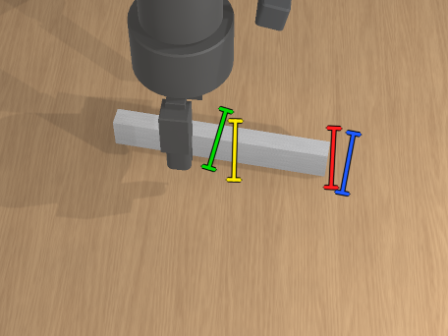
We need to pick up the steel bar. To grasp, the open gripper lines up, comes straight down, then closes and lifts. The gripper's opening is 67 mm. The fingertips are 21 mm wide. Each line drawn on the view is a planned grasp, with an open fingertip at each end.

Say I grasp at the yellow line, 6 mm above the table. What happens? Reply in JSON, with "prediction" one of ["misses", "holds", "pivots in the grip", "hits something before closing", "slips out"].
{"prediction": "holds"}
